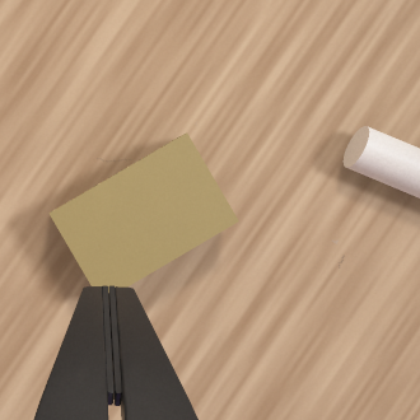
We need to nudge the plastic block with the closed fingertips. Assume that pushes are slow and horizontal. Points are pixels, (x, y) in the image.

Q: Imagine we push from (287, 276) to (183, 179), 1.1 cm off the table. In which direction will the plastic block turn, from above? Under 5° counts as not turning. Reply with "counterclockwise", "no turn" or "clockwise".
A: counterclockwise
